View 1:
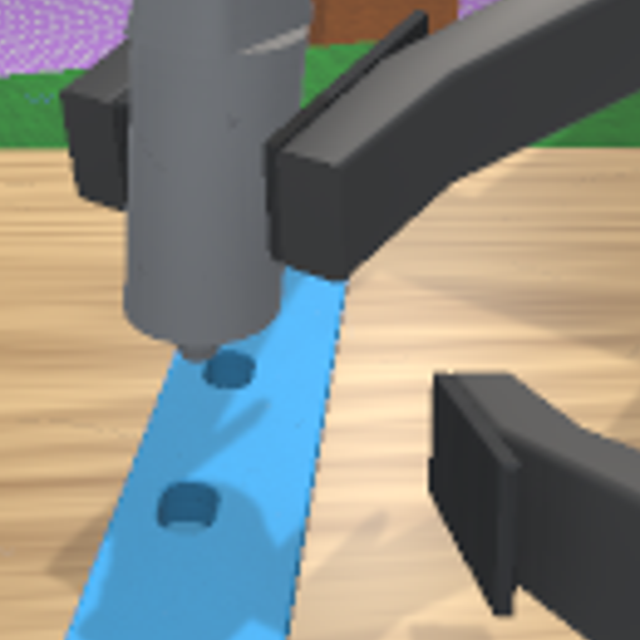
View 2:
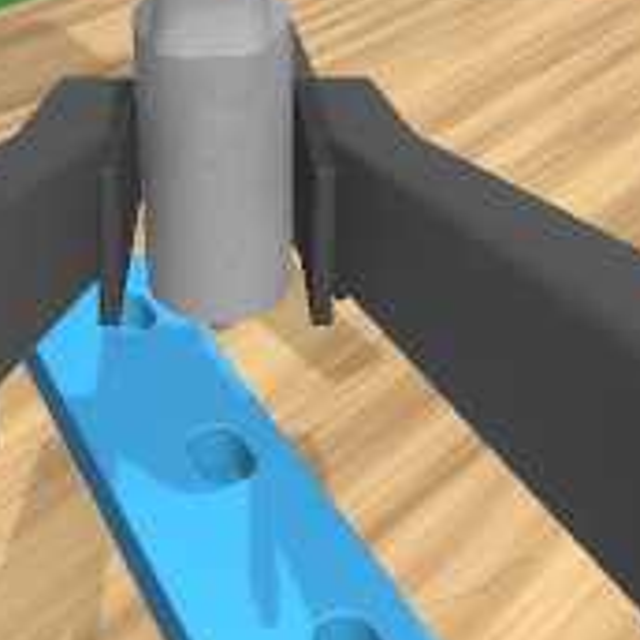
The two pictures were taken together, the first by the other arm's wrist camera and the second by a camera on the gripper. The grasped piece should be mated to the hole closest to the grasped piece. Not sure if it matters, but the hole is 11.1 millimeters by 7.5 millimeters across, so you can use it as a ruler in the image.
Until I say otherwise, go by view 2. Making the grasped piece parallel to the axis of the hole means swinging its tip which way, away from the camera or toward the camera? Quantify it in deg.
0°
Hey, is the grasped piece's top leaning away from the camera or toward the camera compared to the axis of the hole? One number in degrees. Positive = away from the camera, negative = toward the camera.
0
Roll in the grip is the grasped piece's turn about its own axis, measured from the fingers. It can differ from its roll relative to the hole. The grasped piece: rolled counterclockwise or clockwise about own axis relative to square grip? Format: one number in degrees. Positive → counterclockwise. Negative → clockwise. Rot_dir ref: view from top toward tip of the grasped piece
0
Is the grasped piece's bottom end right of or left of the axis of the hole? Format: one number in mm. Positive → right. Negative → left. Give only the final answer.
0.6
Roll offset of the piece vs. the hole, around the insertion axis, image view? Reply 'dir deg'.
cw 25
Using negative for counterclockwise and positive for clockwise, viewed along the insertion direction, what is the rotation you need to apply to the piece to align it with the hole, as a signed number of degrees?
-25°
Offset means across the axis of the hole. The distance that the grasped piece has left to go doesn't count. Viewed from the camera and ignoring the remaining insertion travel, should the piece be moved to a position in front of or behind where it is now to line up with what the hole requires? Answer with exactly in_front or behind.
behind
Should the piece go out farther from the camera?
Yes
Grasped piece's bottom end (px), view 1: [199, 352]
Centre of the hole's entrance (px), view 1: [187, 505]
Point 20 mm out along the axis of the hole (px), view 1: [196, 377]
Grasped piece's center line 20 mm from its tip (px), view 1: [209, 206]
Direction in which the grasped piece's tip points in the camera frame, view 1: [-0.06, 0.87, 0.48]
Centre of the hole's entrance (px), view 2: [221, 452]
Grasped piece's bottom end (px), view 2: [221, 318]
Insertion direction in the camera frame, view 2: [0.03, 0.92, 0.39]
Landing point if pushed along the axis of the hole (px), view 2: [225, 460]
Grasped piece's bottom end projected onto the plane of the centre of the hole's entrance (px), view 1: [190, 498]
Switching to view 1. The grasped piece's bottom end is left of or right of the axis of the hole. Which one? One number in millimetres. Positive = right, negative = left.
0.3
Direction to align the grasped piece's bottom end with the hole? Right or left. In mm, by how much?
Left, 0.3 mm
